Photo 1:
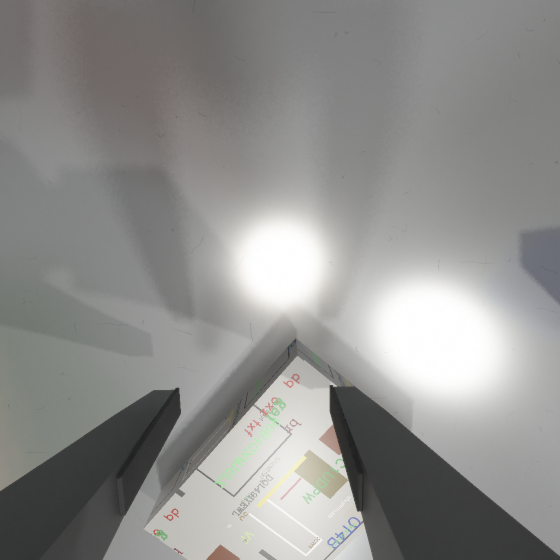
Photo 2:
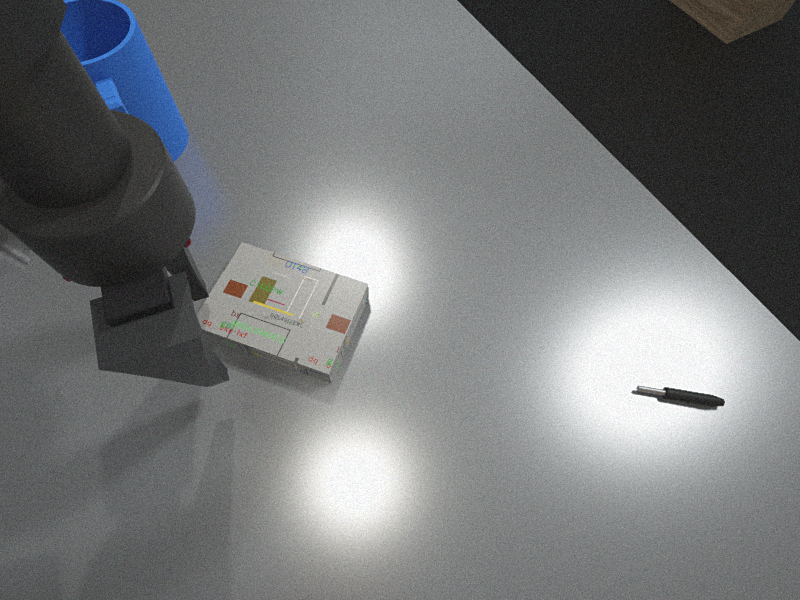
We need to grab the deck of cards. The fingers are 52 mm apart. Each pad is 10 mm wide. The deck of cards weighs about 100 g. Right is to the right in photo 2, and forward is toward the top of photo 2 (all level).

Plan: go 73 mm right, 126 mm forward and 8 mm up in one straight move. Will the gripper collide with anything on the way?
No
